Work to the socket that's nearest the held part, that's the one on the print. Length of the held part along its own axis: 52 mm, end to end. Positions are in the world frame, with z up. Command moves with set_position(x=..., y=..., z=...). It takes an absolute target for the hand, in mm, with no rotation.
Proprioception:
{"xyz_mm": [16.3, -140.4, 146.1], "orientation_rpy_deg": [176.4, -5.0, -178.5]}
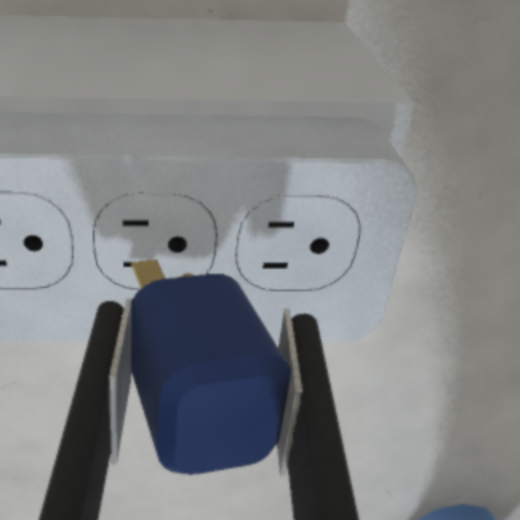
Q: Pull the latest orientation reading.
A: [176.4, -5.0, -178.5]
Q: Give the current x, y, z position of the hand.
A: [16.3, -140.4, 146.1]
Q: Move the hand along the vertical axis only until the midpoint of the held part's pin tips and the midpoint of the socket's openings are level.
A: set_position(x=16.3, y=-140.4, z=133.9)
